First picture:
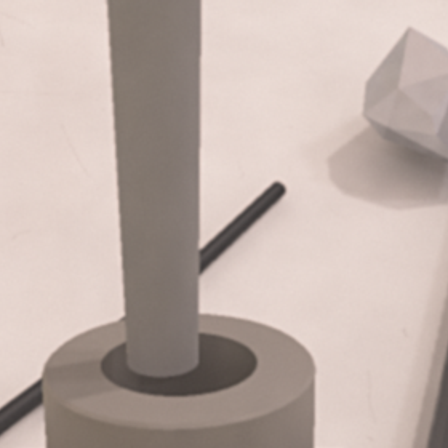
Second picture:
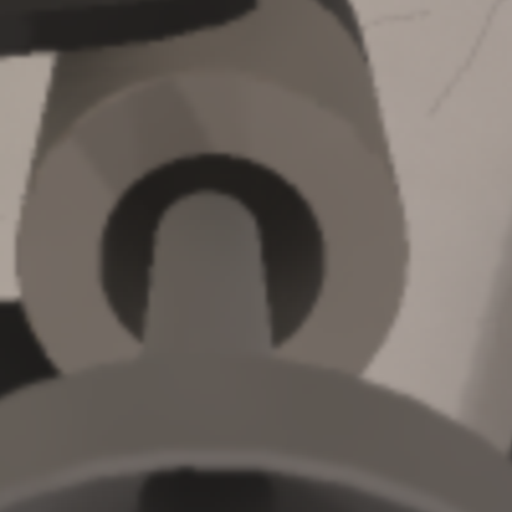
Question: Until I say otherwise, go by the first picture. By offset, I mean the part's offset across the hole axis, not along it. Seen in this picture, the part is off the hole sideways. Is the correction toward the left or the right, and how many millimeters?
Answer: Toward the right, 1.8 mm
